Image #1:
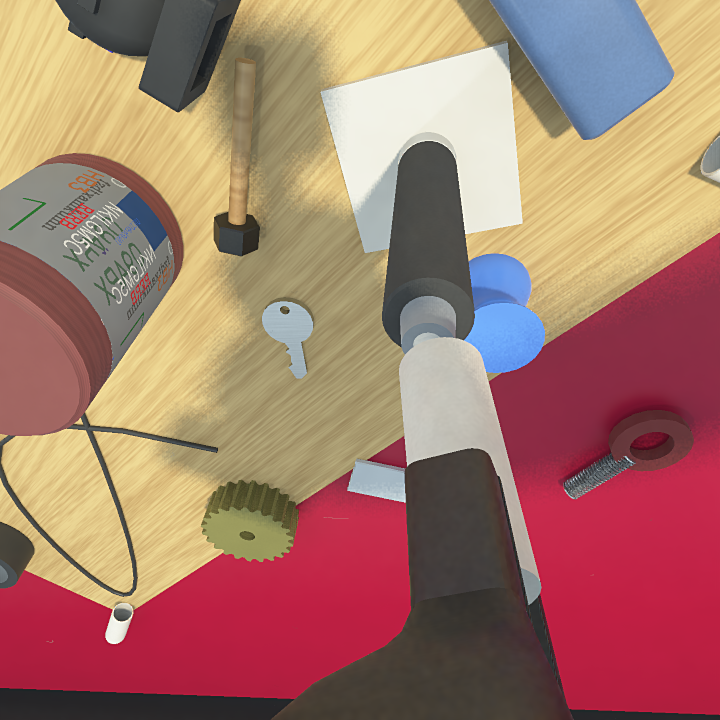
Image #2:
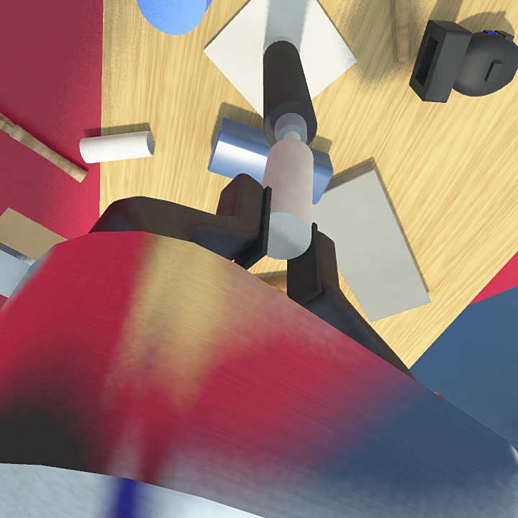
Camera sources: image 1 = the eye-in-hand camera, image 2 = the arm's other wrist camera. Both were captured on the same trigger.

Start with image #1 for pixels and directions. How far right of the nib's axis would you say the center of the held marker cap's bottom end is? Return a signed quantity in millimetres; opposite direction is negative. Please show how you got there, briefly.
Leading end at (440, 368), nib at (428, 363)
Gap along the axis ≈ 3.7 mm
Pushed straight on, it lands at (440, 355)
Its miss has a component of 12.3 px right
Scale that way ≈ 5.71 px/mm
Offset = 12.3 / 5.71 = 2.2 mm
=> 2.2
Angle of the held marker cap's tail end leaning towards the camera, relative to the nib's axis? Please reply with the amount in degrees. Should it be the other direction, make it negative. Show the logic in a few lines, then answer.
If it were straight, the held marker cap would be seen about 40° from end-on
It's seen about 43° from end-on
Its tail end leans 43 - 40 = 3° away from the camera, so its leading end points towards the camera
=> -3
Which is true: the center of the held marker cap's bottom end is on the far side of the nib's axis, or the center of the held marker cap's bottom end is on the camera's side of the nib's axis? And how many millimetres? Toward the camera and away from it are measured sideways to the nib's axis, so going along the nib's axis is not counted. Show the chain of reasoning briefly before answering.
Image #1: leading end at (440, 368), nib at (428, 363)
Image #2: leading end at (290, 160), nib at (292, 146)
Let g be the gap along the axis, d the offset away from image #1's camera, and s the offset to the right in image #1
s ≈ 2.2 mm
In image #1 it looks 0.9 mm out along the axis: 0.63 g + 0.78 d - 0.01 s = 0.9
In image #2 it looks 3.9 mm out along the axis: 0.43 g - 0.83 d + 0.34 s = 3.9
Solving: g = 3.8 mm, d = -1.9 mm
=> 1.9 mm to the camera's side
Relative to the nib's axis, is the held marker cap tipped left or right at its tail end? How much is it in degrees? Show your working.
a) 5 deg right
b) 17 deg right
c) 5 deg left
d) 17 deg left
Leading end at (440, 368)
10 mm back along its center line: (448, 411)
If it were straight, that would be at (442, 409)
The difference has a component of 6.1 px right
At about 6.47 px/mm, that's 6.1 / 6.47 = 0.9 mm
Its tail end leans asin(0.9 / 10) = 5° that way, so its leading end points left
=> a
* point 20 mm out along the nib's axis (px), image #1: (428, 447)
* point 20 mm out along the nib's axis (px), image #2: (297, 179)
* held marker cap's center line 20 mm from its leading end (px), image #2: (286, 194)
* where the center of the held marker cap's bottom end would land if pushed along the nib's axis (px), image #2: (289, 154)
